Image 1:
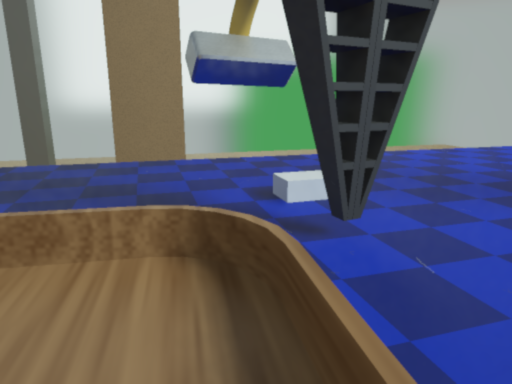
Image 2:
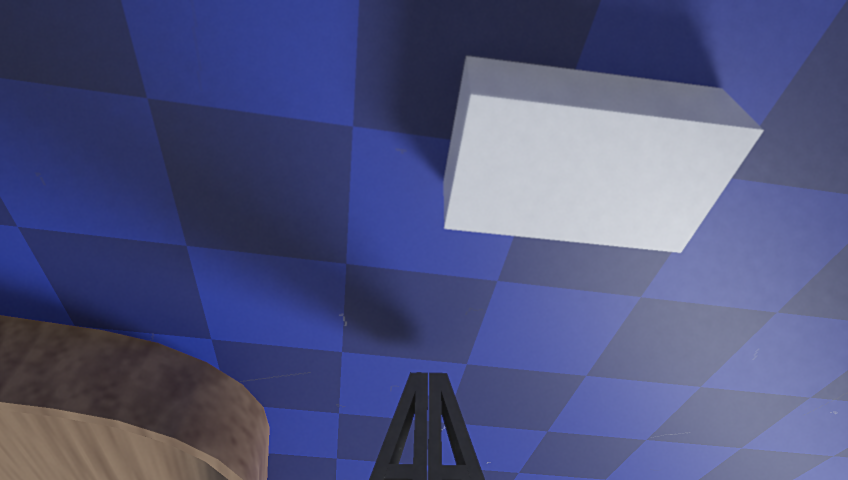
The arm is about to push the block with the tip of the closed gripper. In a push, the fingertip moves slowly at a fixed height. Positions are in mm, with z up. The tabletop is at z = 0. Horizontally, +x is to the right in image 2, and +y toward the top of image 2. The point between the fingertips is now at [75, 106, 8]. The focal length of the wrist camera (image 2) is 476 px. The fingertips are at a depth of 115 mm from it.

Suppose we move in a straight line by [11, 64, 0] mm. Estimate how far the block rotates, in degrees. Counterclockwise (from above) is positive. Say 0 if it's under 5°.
-32
